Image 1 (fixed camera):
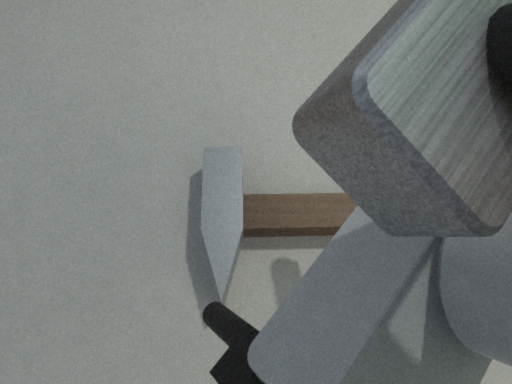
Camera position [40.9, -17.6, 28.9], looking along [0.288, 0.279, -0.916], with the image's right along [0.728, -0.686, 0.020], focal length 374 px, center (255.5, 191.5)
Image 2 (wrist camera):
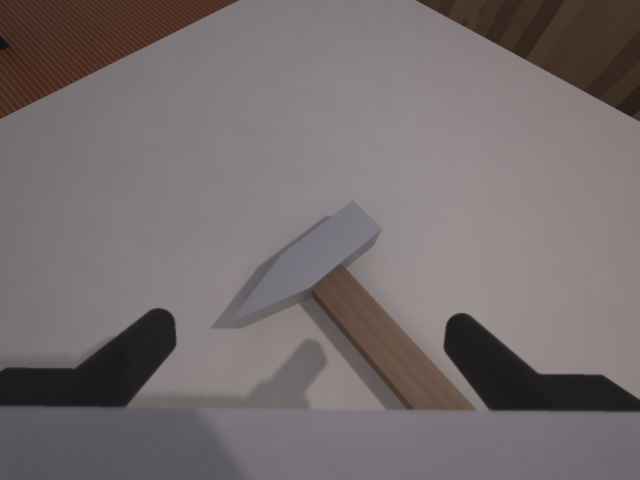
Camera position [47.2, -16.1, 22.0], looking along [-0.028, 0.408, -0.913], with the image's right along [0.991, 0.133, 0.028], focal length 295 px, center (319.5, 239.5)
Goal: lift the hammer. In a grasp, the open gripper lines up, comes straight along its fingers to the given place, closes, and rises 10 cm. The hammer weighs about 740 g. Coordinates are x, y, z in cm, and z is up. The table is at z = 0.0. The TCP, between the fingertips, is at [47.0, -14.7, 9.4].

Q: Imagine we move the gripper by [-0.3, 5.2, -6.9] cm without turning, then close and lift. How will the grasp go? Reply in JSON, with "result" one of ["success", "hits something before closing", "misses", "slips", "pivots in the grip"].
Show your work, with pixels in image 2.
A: Open fingertips: [238, 265] and [395, 268]
Their height above the table: 2.5 cm
Way in: clear.
The fingers overlap it by 1.4 cm from their tips.
They meet a corner or a slope.
That's too steep for friction to hold.
Answer: {"result": "slips"}
